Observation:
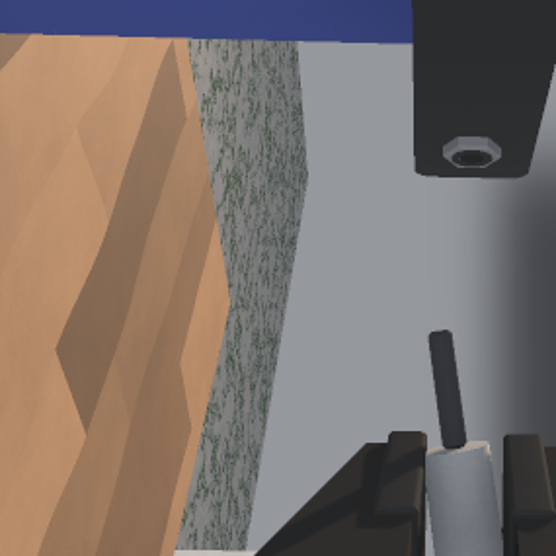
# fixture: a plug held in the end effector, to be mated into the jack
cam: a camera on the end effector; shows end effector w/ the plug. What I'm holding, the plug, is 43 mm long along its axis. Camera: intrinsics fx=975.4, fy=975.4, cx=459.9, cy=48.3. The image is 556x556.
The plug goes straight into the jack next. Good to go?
Not yet. Swing the plug's rear end 9° left and 15° toward the camera, pivoting on its tip. Shift the plug 5 mm right and 1 mm away from the camera. Then push it straight in.
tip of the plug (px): (439, 330)
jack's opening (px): (471, 158)
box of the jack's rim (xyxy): [459, 153, 483, 163]
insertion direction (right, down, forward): [0.01, -0.87, 0.50]
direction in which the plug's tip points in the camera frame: [-0.14, -0.96, 0.25]
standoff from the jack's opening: 31 mm
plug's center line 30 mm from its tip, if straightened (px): (435, 536)
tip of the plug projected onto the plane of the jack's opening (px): (442, 156)
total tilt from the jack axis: 18°
